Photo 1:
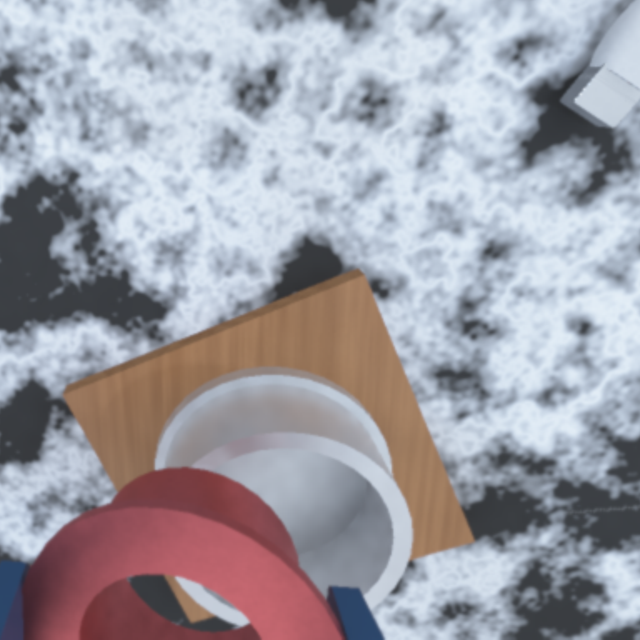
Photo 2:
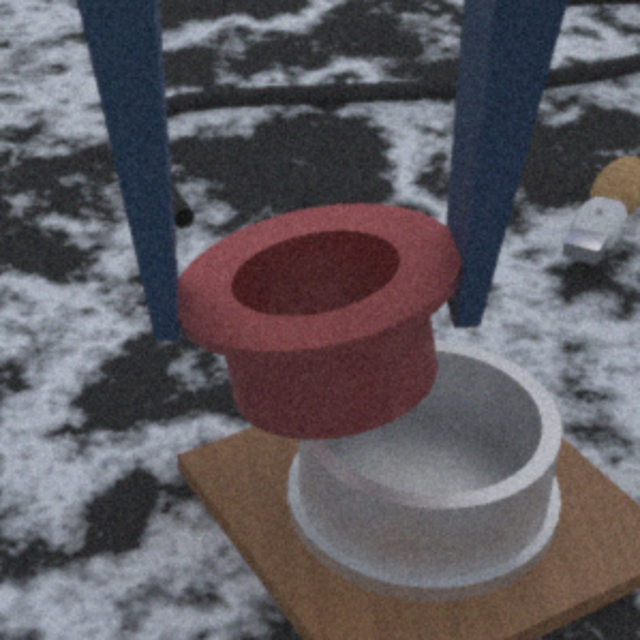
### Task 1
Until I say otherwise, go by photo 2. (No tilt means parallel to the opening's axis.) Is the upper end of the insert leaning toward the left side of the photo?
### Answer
Yes
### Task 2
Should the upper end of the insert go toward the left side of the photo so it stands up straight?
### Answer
No
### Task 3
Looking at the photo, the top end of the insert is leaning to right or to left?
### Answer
left
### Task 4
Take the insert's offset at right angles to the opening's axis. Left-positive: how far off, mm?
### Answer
16 mm
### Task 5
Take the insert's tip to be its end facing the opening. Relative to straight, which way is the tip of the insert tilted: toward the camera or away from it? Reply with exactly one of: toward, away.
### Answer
toward
